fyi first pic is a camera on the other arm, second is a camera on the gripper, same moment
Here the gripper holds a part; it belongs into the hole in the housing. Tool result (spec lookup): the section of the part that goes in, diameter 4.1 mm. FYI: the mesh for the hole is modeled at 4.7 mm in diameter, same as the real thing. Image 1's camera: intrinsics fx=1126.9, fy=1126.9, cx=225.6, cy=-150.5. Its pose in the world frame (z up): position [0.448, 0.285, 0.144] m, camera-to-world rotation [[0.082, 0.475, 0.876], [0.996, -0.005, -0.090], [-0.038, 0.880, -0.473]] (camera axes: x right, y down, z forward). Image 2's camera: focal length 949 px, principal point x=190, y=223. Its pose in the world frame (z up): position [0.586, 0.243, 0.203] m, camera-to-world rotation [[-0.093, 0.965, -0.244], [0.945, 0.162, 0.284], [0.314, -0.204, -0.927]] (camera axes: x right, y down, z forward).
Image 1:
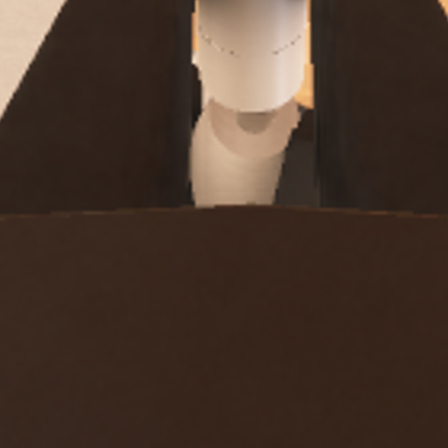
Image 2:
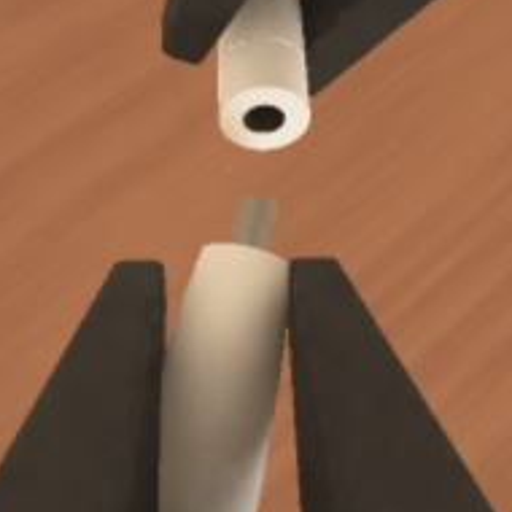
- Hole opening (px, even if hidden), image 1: x=251, y=69
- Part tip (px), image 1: x=260, y=95
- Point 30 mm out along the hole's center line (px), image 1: x=251, y=249
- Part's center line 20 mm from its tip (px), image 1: x=242, y=148
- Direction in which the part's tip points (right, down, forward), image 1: [0.08, -0.49, -0.87]
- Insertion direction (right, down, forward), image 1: [-0.02, -0.78, -0.63]
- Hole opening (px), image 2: x=264, y=119
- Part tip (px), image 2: x=259, y=203
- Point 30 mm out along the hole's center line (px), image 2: x=277, y=368
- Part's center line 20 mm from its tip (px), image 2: x=217, y=388
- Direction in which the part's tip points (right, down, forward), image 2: [0.23, -0.92, 0.31]
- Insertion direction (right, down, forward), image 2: [0.01, -0.80, 0.59]
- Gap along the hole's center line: 8 mm
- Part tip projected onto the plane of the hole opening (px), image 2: x=256, y=143
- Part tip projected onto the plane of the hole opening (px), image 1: x=260, y=38
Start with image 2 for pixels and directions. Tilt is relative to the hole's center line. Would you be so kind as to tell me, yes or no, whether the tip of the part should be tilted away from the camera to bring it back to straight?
Yes
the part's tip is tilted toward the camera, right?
yes
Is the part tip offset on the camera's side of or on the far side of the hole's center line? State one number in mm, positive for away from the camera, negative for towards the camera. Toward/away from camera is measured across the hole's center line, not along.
4
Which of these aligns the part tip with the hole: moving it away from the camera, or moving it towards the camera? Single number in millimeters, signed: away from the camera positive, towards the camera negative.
-4
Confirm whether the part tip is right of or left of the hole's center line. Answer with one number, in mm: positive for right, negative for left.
-1
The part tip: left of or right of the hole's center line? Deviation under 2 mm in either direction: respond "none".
none
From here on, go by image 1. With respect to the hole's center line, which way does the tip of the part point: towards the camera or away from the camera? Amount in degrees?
21 degrees towards
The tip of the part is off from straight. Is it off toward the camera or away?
toward
